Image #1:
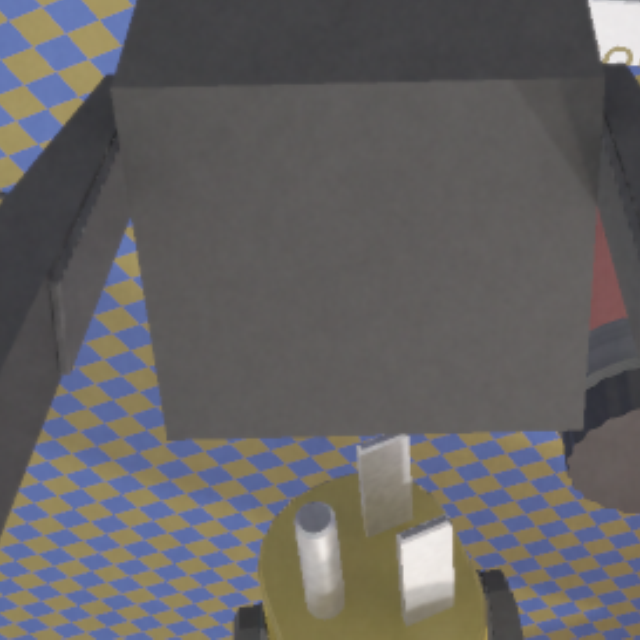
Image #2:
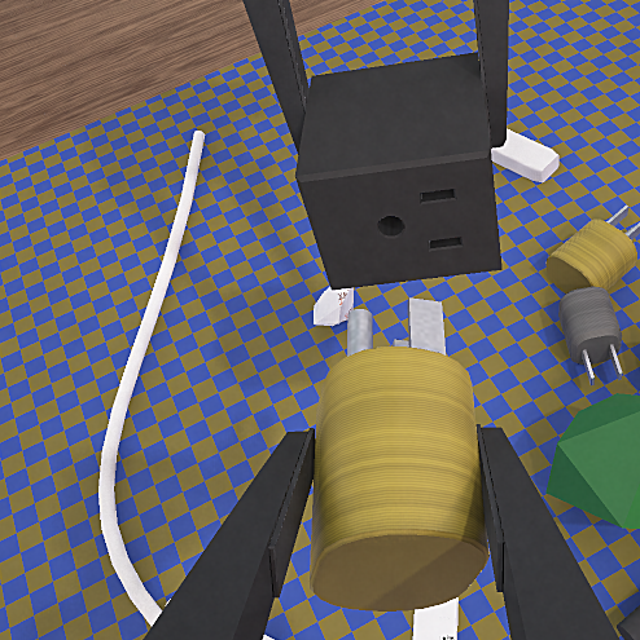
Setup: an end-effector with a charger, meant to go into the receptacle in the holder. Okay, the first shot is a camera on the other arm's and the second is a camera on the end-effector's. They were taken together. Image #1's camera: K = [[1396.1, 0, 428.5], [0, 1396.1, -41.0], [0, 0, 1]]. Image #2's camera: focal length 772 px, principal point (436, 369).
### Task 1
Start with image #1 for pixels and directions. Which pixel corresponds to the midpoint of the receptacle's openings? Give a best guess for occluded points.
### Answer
(405, 326)
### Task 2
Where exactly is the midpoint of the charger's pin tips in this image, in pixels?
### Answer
(362, 498)
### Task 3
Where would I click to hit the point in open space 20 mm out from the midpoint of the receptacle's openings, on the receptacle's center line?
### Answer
(409, 453)
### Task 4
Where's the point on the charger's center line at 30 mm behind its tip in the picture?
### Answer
(374, 629)
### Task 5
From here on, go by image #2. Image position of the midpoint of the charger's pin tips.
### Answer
(390, 318)
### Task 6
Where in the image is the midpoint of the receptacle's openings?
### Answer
(417, 224)
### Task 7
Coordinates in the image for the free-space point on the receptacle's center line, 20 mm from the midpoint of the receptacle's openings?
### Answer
(418, 286)
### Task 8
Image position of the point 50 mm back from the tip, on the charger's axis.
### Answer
(397, 568)
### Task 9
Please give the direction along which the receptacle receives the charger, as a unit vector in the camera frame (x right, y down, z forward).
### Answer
[-0.03, -0.74, 0.67]
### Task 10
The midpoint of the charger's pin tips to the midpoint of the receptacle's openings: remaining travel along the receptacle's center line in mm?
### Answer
28.0 mm
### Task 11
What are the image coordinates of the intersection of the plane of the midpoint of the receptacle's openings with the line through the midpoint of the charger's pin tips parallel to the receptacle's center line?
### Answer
(392, 228)
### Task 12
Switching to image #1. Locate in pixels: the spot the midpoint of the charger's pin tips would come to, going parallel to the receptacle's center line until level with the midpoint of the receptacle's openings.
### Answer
(352, 325)
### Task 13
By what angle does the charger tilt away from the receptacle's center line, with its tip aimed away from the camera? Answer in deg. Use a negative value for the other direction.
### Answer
-6
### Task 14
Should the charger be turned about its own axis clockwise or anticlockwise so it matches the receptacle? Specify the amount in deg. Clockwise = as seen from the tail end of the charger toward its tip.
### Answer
anticlockwise, 22°
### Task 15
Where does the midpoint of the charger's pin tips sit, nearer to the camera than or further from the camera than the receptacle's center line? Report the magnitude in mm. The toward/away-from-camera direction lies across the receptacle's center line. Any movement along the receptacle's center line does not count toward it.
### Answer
further, 0.6 mm
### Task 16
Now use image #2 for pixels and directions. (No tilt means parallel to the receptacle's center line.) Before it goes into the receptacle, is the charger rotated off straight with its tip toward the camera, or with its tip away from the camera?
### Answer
It's rotated with its tip toward the camera.
